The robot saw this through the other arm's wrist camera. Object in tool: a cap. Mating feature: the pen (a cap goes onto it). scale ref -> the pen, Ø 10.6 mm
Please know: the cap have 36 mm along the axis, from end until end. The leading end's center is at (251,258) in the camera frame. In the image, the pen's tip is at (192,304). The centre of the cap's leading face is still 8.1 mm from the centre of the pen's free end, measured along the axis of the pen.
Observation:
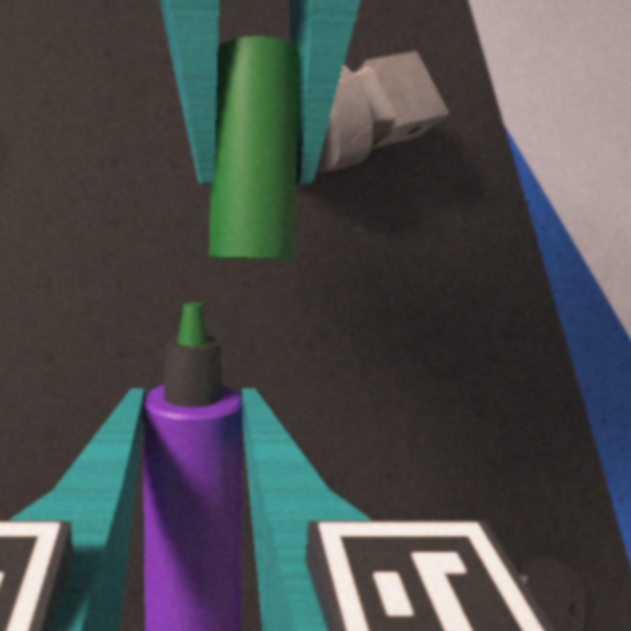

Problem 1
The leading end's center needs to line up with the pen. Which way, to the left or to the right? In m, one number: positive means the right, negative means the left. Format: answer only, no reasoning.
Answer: -0.0102
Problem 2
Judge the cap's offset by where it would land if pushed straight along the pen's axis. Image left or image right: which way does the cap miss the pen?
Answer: Image right
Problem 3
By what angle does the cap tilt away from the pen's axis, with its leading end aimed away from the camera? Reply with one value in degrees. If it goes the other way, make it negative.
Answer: -6
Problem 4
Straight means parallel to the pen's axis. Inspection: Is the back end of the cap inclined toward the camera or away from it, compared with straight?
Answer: The back end is inclined 6° away from the camera.
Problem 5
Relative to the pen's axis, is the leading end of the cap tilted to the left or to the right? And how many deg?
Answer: left, 1 deg
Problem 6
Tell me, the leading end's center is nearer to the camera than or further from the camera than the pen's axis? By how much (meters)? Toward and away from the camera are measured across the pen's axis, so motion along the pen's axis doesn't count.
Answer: further, 0.0008 m
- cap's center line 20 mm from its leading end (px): (254,144)
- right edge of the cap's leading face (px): (293,259)
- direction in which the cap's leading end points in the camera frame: [-0.03, 1.00, -0.01]
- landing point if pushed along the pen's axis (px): (250,304)
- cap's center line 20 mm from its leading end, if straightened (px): (252,142)
